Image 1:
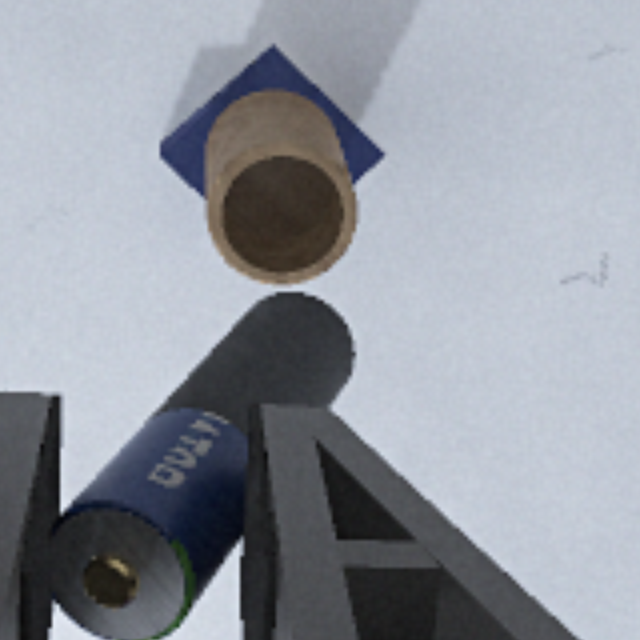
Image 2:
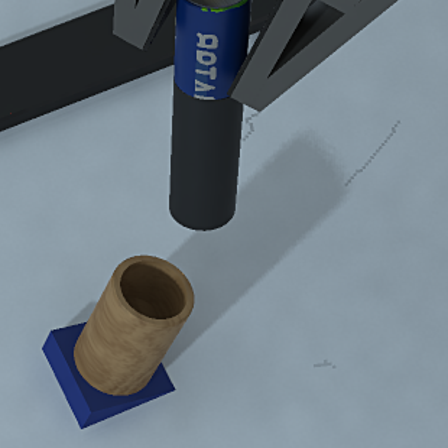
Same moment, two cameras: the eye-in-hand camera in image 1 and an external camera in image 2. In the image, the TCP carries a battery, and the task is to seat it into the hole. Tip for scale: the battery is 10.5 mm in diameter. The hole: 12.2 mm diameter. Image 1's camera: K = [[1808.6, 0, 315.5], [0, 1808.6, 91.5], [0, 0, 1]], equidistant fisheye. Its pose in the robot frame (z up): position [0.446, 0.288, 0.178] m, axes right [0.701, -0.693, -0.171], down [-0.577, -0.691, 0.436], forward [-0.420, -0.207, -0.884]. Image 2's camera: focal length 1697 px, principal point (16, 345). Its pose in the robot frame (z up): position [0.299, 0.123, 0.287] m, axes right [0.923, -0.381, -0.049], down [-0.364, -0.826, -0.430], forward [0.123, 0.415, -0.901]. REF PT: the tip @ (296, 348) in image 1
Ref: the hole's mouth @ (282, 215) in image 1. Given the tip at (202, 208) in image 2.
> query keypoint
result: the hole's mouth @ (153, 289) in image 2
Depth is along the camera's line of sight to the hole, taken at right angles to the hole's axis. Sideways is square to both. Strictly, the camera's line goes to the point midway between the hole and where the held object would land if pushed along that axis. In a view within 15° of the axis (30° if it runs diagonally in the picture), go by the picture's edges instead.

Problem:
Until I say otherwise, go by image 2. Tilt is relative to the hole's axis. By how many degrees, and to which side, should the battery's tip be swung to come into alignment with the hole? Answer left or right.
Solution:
18 degrees, left
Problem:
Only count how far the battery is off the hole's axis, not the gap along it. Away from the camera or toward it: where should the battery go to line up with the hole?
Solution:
Away from it
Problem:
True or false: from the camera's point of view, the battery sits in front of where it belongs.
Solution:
True
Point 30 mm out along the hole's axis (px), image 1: (299, 317)
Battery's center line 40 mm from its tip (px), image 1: (136, 550)
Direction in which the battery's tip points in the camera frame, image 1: [0.25, -0.21, 0.95]
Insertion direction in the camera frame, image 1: [-0.07, -0.22, 0.97]
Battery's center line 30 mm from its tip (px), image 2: (210, 63)
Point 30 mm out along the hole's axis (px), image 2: (214, 184)
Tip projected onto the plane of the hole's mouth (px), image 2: (146, 304)
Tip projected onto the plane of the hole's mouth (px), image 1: (281, 250)
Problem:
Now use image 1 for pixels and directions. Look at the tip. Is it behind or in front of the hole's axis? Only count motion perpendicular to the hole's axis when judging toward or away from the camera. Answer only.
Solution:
Behind
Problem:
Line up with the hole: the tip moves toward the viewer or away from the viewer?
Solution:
Toward
